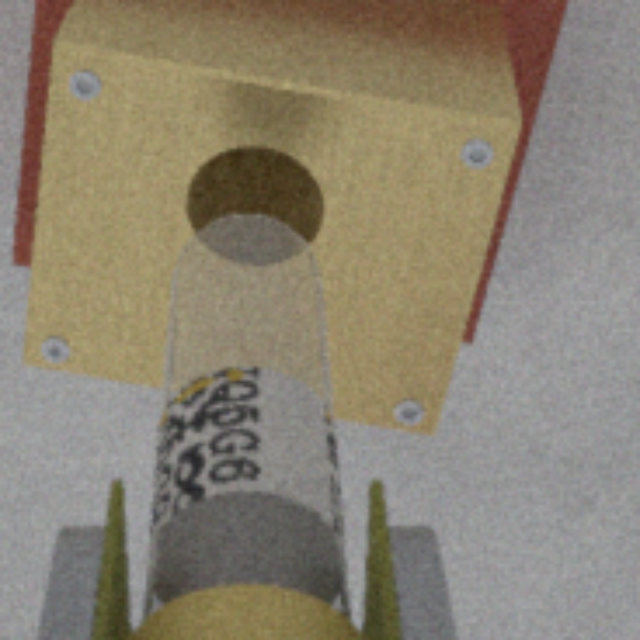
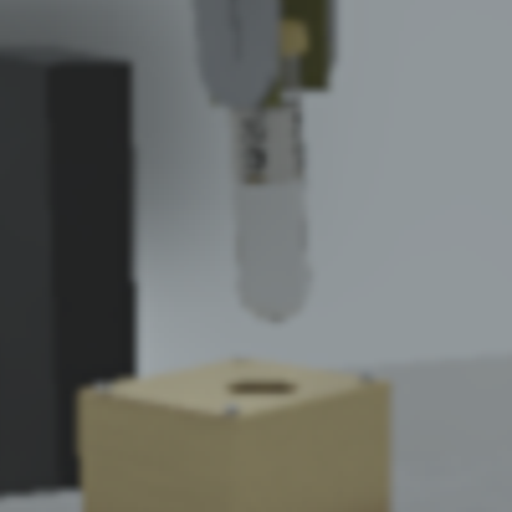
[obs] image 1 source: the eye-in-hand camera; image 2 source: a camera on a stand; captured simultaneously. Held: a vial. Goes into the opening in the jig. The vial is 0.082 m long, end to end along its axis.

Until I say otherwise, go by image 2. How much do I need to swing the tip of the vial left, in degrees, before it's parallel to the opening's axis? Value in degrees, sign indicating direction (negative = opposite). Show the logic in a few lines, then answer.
Tip at [275, 319]
50 mm back along its center line: [266, 143]
If it were straight, that would be at [275, 141]
The difference has a component of 8.4 px left
At about 3.61 px/mm, that's 8.4 / 3.61 = 2.3 mm
Its back end leans asin(2.3 / 50) = 3° that way, so its tip points right
So: 3
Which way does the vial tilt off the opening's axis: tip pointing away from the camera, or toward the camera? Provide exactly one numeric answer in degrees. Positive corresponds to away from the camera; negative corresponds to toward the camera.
4
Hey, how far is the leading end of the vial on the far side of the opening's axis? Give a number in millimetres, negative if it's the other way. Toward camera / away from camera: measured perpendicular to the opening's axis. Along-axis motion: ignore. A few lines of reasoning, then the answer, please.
Image 2: tip at [275, 319], opening at [262, 387]
Image 1: tip at [247, 250], opening at [254, 207]
Let g be the gap along the axis, d the offset away from image 2's camera, and s the offset to the right in image 2
s ≈ 3.9 mm
In image 2 it looks 19.2 mm out along the axis: 0.98 g + 0.2 d = 19.2
In image 1 it looks -0.2 mm across the axis (right is positive): -0.77 d - 0.64 s = -0.2
Solving: g = 20.2 mm, d = -3.0 mm
So: -3.0
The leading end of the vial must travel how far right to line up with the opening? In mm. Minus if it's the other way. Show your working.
Tip at [275, 319], opening at [262, 387]
Gap along the axis ≈ 20.2 mm
Pushed straight in, it lands at [275, 389]
Its miss has a component of 13.6 px right
Scale that way ≈ 3.48 px/mm
Offset = 13.6 / 3.48 = 3.9 mm
So: -3.9
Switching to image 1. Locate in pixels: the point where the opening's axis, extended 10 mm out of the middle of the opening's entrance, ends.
[249, 241]
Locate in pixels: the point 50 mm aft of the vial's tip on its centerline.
[247, 496]
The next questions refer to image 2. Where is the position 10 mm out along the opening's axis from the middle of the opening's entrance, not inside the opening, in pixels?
[261, 353]
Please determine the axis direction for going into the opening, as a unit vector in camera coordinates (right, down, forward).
[0.01, 0.96, 0.27]
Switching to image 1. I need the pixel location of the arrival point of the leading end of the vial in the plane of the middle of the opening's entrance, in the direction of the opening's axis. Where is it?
[258, 179]
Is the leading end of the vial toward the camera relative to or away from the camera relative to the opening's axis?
Toward
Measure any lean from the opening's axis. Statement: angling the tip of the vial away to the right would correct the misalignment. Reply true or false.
true
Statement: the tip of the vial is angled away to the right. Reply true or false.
false
